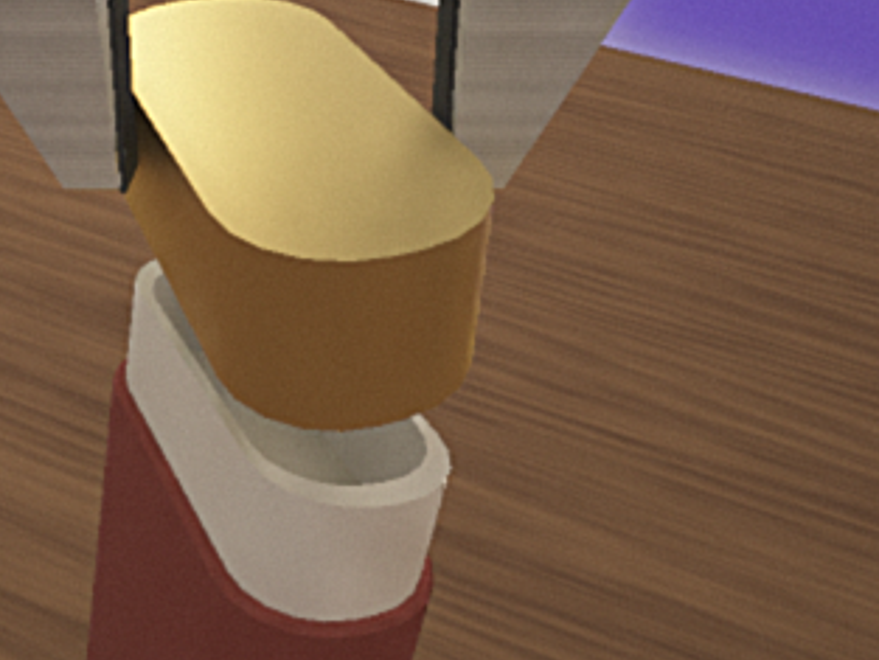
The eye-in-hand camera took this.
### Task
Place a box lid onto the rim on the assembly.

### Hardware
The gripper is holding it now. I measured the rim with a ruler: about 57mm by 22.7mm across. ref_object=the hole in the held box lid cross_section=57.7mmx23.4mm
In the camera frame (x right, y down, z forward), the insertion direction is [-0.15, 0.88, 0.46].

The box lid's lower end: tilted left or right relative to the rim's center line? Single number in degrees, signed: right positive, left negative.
8
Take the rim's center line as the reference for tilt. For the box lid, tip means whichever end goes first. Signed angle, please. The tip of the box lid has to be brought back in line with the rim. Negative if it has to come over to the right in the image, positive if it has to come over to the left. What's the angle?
8°
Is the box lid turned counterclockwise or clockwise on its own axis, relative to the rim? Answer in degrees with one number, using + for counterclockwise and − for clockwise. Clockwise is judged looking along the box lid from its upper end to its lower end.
-2
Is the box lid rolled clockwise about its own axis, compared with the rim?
Yes
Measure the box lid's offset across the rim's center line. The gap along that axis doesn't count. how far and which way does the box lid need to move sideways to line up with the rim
1.8 mm right
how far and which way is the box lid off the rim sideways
1.8 mm left
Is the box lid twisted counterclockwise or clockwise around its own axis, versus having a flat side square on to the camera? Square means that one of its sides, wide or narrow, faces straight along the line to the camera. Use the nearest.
Counterclockwise
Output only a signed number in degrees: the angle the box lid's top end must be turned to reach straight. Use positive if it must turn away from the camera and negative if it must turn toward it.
10
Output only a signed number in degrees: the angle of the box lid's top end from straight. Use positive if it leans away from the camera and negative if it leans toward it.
-10
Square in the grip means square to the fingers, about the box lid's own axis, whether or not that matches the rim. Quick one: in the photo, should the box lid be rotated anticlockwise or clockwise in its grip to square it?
It should be rotated clockwise in its grip.
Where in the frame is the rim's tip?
(276, 356)
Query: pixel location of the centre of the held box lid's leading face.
(278, 256)
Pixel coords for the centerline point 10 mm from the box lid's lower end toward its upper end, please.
(278, 180)
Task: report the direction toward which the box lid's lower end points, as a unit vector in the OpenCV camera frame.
[0.00, 0.79, 0.61]
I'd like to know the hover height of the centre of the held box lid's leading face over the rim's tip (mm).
11.6 mm
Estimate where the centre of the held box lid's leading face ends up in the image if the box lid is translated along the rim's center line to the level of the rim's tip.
(263, 342)
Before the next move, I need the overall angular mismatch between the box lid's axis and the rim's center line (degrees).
13°
